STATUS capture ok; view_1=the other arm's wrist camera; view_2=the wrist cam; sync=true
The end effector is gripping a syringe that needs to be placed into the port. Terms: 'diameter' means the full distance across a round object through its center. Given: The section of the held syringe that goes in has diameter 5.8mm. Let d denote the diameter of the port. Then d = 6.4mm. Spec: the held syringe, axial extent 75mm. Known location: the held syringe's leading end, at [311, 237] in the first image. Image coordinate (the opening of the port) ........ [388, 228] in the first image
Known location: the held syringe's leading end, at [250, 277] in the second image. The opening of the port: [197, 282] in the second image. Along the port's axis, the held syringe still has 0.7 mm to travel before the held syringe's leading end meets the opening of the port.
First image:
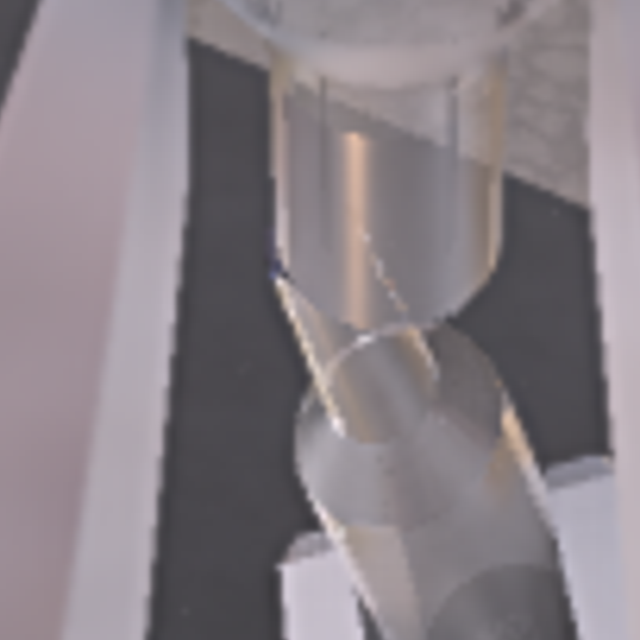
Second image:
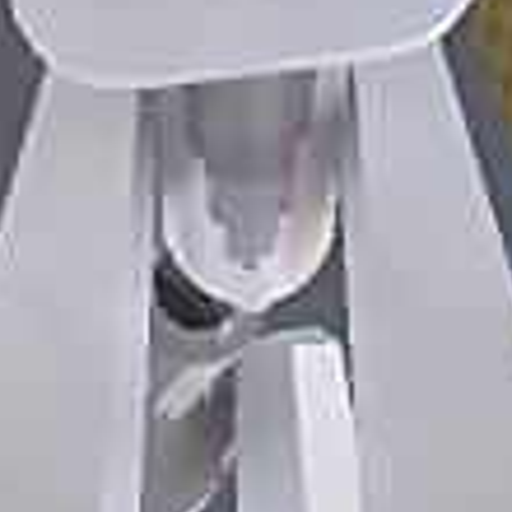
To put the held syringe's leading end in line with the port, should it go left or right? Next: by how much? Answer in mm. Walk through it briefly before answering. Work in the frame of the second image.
Tip at [250, 277], port at [197, 282]
Gap along the axis ≈ 0.7 mm
Pushed straight in, it lands at [247, 280]
Its miss has a component of 50.3 px right
Scale that way ≈ 13.54 px/mm
Offset = 50.3 / 13.54 = 3.7 mm
=> Left, 3.7 mm

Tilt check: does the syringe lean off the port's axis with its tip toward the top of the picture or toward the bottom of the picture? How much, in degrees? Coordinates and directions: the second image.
Up, 2 degrees

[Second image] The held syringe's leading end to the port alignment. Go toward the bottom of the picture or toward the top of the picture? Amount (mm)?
Down, 0.5 mm

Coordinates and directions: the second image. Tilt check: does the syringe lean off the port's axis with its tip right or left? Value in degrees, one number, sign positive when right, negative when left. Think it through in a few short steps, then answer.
Tip at [250, 277]
30 mm back along its center line: [248, 140]
If it were straight, that would be at [382, 129]
The difference has a component of 130.1 px left
At about 16.15 px/mm, that's 130.1 / 16.15 = 8.1 mm
Its tail end leans asin(8.1 / 30) = 16° that way, so its tip points right
=> 16

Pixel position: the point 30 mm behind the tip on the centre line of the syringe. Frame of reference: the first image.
[470, 574]

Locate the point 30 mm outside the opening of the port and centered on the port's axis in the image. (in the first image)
[389, 577]

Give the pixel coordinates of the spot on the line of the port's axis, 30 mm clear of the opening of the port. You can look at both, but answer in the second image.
[320, 135]

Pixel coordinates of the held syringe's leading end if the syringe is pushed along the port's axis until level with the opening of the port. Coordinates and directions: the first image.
[310, 228]
